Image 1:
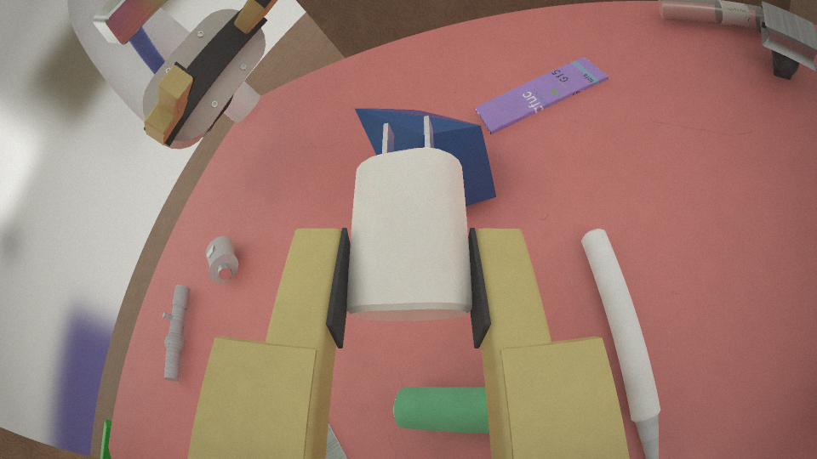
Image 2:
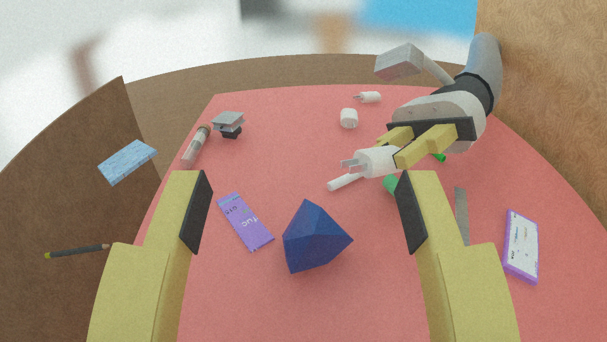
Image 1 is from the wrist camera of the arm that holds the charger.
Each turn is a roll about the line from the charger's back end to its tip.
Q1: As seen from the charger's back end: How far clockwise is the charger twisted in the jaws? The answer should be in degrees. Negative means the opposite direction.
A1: -15

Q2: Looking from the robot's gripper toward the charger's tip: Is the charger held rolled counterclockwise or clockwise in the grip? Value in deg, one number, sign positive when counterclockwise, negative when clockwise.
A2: +15

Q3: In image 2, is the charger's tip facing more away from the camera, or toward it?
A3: Toward

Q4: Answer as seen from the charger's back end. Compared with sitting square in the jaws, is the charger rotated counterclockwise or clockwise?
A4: Counterclockwise

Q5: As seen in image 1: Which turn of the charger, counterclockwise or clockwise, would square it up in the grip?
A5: Clockwise
